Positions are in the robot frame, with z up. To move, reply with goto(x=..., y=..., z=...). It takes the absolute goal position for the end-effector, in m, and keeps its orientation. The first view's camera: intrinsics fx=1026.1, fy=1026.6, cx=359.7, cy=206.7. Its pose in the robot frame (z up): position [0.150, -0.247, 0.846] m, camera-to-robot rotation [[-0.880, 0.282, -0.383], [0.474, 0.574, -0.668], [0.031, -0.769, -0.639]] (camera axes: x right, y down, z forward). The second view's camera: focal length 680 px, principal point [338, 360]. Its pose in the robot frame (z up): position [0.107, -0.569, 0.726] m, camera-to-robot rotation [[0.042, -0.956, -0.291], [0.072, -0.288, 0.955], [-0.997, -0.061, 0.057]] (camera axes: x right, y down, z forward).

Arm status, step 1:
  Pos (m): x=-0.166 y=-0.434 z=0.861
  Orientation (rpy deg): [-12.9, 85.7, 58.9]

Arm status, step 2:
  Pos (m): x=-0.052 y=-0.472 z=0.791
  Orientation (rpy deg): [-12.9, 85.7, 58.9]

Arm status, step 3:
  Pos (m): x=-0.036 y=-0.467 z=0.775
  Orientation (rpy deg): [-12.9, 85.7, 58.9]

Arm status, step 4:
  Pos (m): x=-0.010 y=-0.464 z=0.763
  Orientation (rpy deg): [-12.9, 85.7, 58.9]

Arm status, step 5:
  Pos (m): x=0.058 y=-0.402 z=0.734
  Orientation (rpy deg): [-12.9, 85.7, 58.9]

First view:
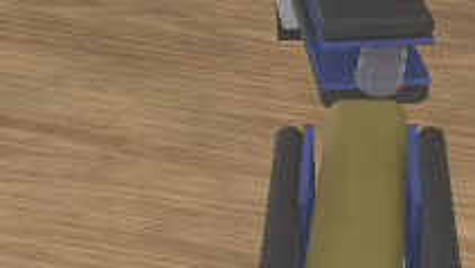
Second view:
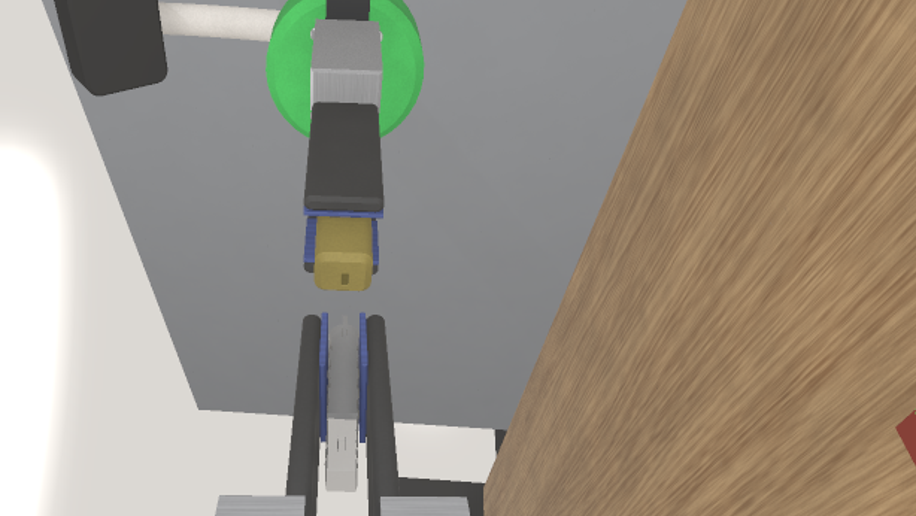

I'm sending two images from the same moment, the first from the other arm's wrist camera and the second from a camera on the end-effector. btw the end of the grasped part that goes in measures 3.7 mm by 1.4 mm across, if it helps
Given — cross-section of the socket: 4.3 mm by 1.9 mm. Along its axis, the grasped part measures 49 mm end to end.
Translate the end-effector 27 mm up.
goto(x=0.058, y=-0.402, z=0.761)

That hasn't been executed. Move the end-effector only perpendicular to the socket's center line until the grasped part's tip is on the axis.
goto(x=0.058, y=-0.402, z=0.734)

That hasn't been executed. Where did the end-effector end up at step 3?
x=-0.036 y=-0.467 z=0.775

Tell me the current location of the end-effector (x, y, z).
x=0.058 y=-0.402 z=0.734
